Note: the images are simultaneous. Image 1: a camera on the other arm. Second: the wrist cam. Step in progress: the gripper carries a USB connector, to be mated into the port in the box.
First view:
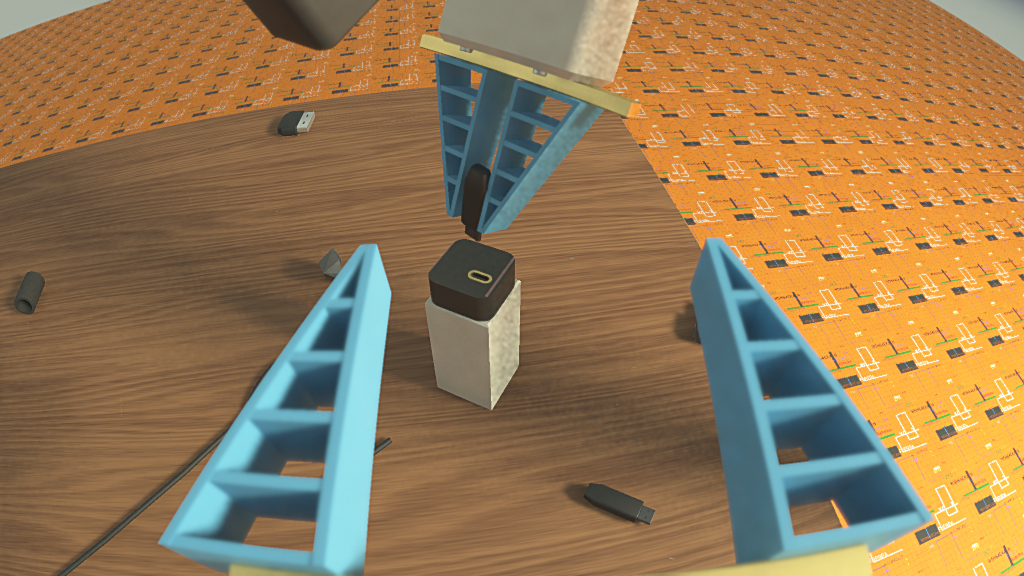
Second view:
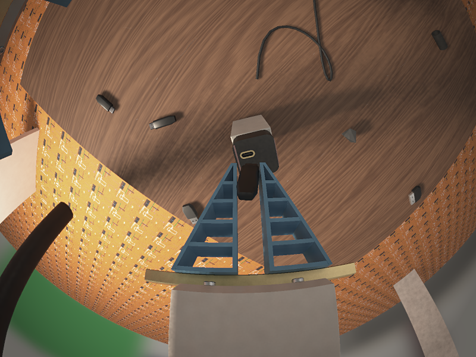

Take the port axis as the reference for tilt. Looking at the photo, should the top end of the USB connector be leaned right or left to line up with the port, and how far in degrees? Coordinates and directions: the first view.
Left, 7°
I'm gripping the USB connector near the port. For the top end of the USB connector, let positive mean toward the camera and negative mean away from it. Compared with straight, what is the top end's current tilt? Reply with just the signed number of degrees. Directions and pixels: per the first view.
4
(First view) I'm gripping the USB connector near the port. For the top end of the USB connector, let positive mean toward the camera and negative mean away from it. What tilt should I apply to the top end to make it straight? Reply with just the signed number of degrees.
-4
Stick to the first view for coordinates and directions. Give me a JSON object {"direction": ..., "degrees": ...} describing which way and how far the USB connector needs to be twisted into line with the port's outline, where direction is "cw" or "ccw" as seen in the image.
{"direction": "ccw", "degrees": 13}
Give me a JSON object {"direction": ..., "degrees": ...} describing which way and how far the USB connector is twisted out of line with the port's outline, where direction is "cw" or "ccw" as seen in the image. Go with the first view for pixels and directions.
{"direction": "cw", "degrees": 13}
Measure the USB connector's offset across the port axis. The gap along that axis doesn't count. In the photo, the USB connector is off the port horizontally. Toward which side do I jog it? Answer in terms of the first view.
The right side
